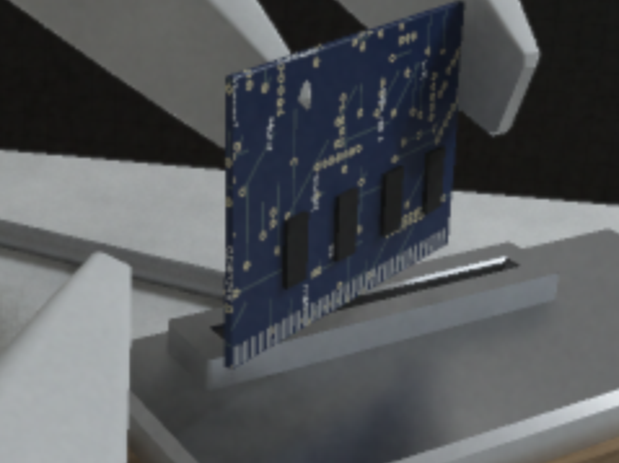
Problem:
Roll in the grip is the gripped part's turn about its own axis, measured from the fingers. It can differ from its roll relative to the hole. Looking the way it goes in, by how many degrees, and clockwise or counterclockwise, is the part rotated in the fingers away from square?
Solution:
It's rotated 20.8° counterclockwise away from square.

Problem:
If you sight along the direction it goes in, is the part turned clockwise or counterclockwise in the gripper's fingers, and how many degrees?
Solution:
Counterclockwise, 20.8 degrees

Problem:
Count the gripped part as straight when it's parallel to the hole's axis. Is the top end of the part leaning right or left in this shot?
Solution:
Left.

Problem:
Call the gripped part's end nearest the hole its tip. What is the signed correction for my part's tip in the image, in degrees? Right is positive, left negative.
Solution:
-1.7°

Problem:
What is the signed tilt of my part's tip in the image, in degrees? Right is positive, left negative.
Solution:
1.7°

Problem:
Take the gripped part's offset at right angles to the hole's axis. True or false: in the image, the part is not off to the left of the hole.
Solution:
False

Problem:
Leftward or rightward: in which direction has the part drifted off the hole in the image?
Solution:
Leftward

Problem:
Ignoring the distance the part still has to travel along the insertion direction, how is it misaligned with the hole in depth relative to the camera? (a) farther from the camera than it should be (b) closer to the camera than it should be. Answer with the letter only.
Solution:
b

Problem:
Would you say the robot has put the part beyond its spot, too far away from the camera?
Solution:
No

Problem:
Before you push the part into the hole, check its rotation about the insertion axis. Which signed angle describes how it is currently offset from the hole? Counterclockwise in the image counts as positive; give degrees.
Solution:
+20.8°

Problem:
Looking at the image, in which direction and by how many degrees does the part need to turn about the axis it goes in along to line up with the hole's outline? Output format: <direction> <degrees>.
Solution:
clockwise 20.8
